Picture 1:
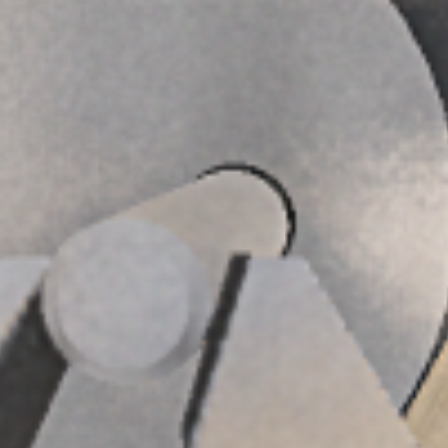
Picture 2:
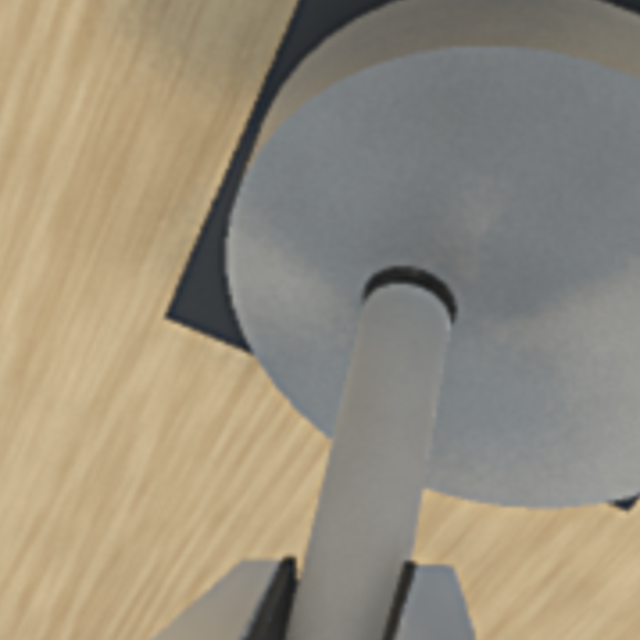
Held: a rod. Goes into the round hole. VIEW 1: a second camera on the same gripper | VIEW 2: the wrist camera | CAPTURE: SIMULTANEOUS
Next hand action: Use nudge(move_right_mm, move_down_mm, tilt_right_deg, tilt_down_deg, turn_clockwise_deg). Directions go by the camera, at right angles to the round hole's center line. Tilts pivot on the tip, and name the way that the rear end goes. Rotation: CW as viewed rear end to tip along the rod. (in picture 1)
nudge(0.0, 0.0, 0, 0, 0)
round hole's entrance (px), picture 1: (236, 223)
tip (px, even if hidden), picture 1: (234, 224)
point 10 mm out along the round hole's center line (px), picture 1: (225, 230)
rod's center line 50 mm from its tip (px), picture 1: (164, 274)
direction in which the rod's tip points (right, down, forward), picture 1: [0.00, -0.15, 0.99]
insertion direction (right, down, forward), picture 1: [0.00, -0.15, 0.99]
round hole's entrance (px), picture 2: (409, 304)
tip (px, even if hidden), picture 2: (407, 312)
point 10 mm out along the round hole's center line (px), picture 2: (401, 347)
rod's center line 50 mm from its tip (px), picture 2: (357, 566)
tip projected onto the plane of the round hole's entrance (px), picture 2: (409, 304)
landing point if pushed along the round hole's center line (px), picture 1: (236, 223)
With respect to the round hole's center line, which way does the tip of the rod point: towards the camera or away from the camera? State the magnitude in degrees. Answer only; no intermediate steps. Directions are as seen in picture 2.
0°
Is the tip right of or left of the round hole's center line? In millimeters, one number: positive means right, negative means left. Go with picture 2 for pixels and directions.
0.0
